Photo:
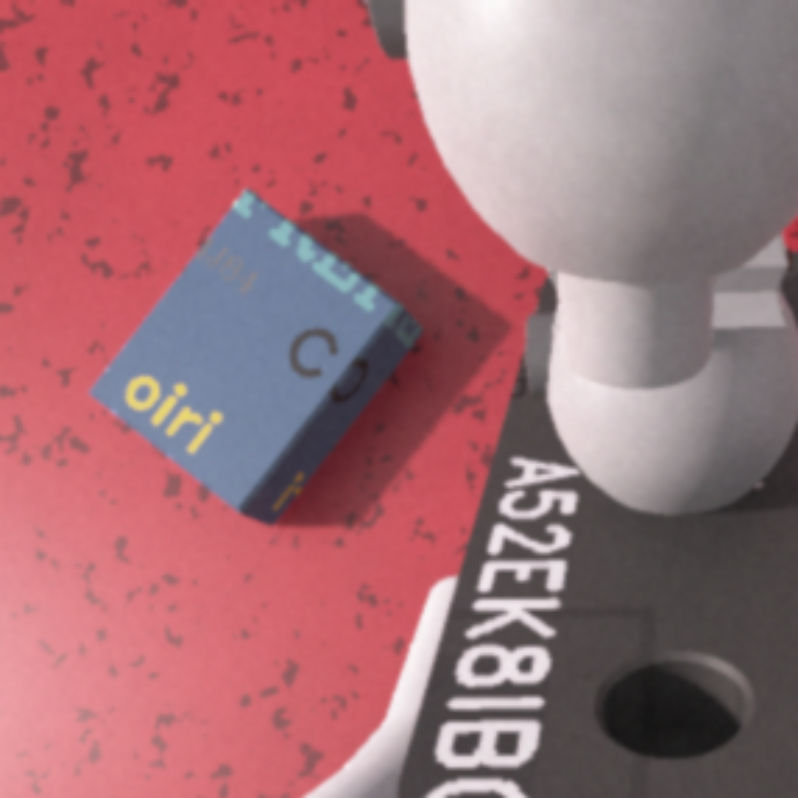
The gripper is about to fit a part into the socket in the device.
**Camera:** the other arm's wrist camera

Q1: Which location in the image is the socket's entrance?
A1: (674, 702)
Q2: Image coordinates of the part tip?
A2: (636, 355)
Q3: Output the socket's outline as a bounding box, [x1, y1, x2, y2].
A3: [601, 656, 747, 753]
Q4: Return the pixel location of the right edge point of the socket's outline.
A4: (747, 698)
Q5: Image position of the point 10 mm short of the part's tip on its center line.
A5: (636, 125)
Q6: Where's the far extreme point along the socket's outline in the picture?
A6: (671, 655)
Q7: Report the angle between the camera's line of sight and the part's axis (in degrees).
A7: 64°
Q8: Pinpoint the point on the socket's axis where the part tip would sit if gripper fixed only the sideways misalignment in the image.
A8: (661, 398)
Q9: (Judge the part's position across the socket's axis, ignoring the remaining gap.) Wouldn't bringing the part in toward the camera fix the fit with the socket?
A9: Yes
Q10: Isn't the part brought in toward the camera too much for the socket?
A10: No
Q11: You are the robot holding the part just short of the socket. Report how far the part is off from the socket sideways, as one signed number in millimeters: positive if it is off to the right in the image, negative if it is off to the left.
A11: -1.0 mm
